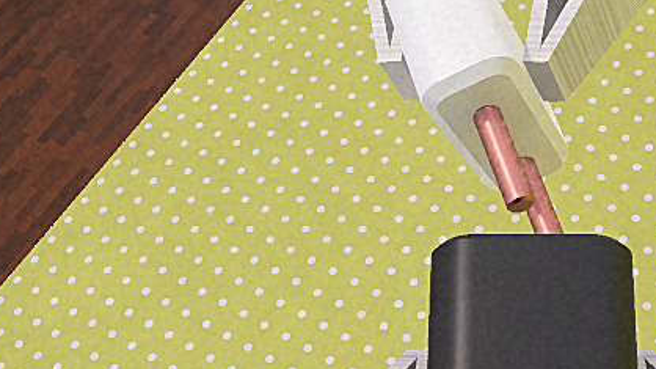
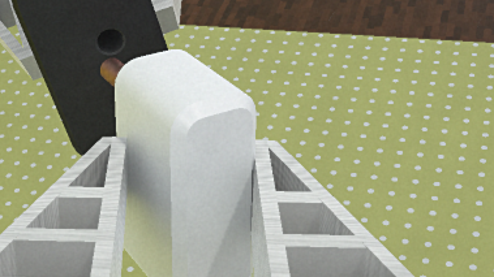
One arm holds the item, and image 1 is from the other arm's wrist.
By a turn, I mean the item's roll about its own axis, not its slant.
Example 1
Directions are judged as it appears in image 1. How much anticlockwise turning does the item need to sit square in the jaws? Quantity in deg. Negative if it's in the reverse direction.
+2

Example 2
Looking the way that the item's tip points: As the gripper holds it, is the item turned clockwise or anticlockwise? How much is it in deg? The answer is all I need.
2° anticlockwise

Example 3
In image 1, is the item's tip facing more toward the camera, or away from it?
Toward

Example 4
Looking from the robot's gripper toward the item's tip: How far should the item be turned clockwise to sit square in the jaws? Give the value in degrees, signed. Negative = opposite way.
+2
